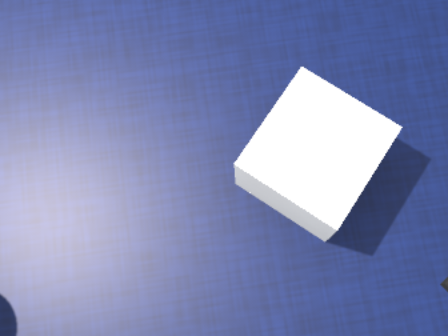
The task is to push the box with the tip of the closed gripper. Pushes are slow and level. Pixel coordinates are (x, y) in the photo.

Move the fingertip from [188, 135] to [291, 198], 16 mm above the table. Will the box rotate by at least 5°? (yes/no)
yes
